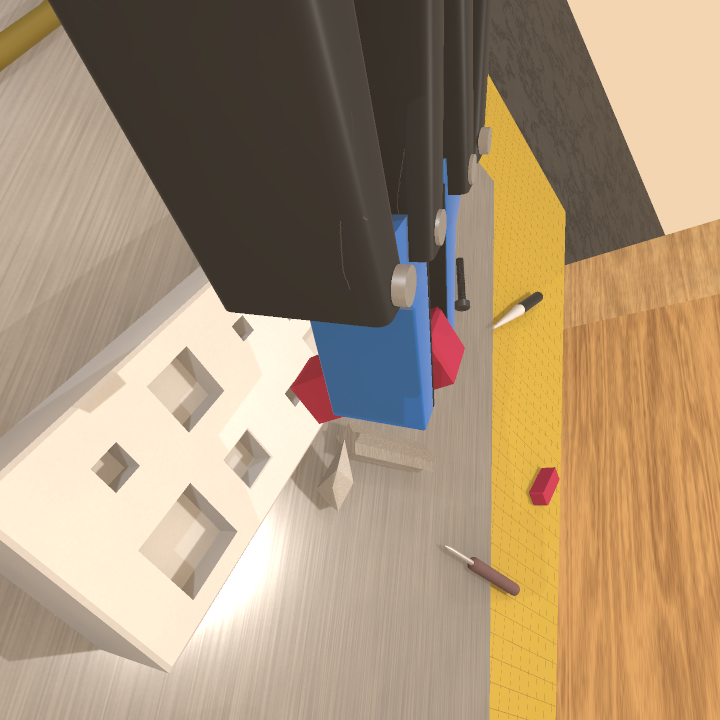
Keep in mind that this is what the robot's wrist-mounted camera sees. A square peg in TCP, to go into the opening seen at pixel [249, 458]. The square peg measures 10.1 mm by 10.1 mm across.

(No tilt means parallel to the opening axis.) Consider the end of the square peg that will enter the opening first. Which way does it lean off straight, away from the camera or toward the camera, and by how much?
Toward the camera, 3°
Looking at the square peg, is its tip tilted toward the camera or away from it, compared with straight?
toward
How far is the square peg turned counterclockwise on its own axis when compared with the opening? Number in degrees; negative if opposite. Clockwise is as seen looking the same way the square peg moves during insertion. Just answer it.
-1
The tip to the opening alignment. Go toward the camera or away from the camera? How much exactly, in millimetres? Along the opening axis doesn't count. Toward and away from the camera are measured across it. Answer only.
away, 13.7 mm
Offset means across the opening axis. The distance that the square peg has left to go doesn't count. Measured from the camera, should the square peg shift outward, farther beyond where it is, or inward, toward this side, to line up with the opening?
Outward
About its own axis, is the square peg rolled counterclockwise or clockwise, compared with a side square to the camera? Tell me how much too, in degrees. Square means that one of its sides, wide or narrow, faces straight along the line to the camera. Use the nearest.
counterclockwise, 28°
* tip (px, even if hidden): x=312, y=391
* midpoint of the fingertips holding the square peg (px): x=397, y=380
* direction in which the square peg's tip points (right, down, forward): [-0.76, 0.29, 0.58]
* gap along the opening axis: 41.0 mm
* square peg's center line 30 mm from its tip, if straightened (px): x=434, y=364
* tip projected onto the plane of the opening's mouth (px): x=200, y=415
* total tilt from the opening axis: 7°
